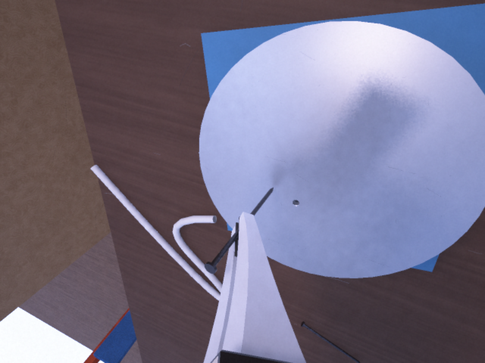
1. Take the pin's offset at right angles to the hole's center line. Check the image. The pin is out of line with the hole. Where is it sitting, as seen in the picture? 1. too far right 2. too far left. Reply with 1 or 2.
2

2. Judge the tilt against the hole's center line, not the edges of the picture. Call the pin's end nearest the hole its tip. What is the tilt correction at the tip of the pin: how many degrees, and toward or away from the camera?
1.7° away from the camera

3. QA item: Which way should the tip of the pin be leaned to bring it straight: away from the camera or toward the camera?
The tip should be leaned 1.7° away from the camera.

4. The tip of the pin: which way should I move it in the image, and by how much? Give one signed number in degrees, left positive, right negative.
5.7°

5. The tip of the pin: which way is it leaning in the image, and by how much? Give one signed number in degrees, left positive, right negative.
-5.7°

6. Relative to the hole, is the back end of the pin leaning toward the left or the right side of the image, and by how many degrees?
Toward the left side, 5.7 degrees

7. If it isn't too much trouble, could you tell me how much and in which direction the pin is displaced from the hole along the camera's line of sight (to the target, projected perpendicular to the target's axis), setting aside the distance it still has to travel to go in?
3.6 mm toward the camera
